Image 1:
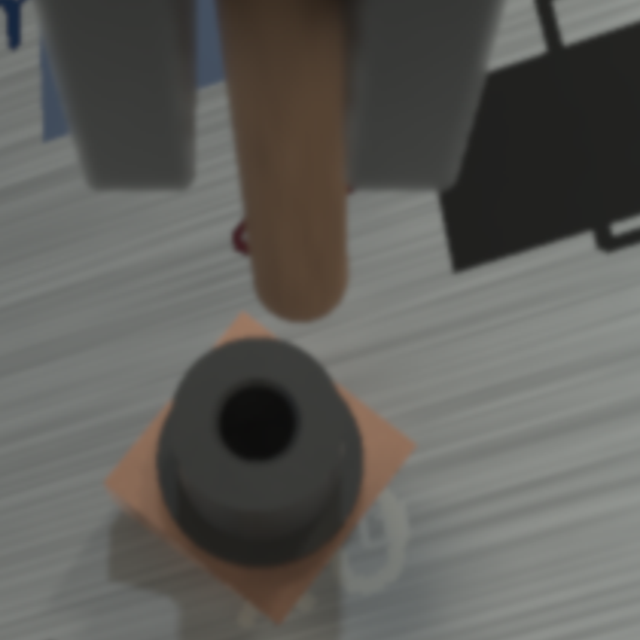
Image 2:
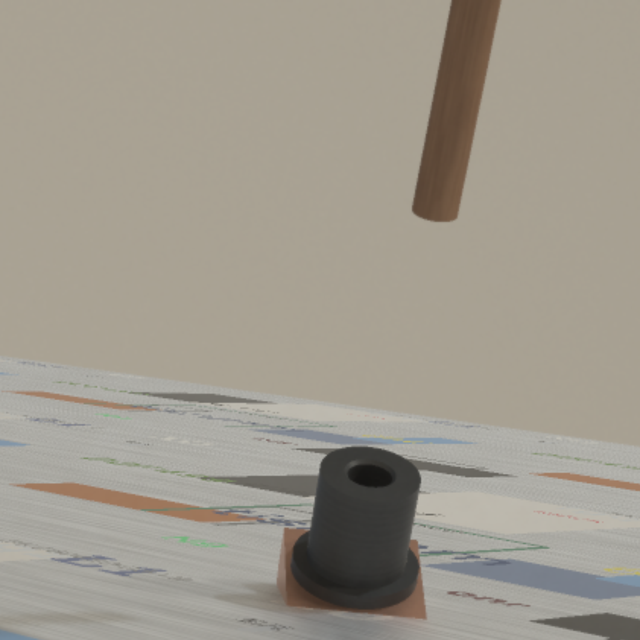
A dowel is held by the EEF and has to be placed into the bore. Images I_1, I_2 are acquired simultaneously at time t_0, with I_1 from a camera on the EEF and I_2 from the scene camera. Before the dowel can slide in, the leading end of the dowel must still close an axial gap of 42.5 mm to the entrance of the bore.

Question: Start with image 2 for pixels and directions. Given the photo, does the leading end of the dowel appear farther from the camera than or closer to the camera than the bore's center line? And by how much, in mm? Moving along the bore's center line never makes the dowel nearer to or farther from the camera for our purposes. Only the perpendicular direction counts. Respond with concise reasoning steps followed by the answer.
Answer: Image 2: leading end at (434, 212), bore at (370, 473)
Image 1: leading end at (300, 277), bore at (256, 422)
Let g be the gap along the axis, d the offset away from image 2's camera, and s the offset to the right in image 2
s ≈ 2.5 mm
In image 2 it looks 34.6 mm out along the axis: 0.85 g + 0.53 d = 34.6
In image 1 it looks 8.5 mm out along the axis: 0.21 g + 0.77 d + 0.6 s = 8.5
Solving: g = 42.2 mm, d = -2.4 mm
=> closer, 2.4 mm
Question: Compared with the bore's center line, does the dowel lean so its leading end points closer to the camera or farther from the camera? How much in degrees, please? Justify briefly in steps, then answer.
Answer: Leading end at (434, 212)
20 mm back along its center line: (463, 66)
If it were straight, that would be at (459, 69)
The difference has a component of 3.2 px farther from the camera
At about 3.06 px/mm, that's 3.2 / 3.06 = 1.0 mm
Its rear end leans asin(1.0 / 20) = 3° that way, so its leading end points closer to the camera
=> closer, 3 degrees
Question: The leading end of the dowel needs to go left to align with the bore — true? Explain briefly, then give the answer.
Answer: Leading end at (434, 212), bore at (370, 473)
Gap along the axis ≈ 42.5 mm
Pushed straight in, it lands at (386, 485)
Its miss has a component of 18.4 px right
Scale that way ≈ 7.28 px/mm
Offset = 18.4 / 7.28 = 2.5 mm
=> yes
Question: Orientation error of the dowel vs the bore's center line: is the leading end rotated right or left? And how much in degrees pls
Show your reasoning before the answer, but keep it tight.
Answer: Leading end at (434, 212)
20 mm back along its center line: (463, 66)
If it were straight, that would be at (459, 69)
The difference has a component of 3.1 px right
At about 8.14 px/mm, that's 3.1 / 8.14 = 0.4 mm
Its rear end leans asin(0.4 / 20) = 1° that way, so its leading end points left
=> left, 1 degree
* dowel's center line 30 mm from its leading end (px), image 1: (285, 78)
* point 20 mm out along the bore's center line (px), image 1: (250, 362)
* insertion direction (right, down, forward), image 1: [0.01, 0.38, 0.92]
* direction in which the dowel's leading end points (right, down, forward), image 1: [0.04, 0.43, 0.90]
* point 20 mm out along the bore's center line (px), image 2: (391, 350)
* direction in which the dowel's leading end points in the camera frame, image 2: [-0.08, 0.87, 0.49]
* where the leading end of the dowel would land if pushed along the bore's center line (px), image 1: (301, 423)
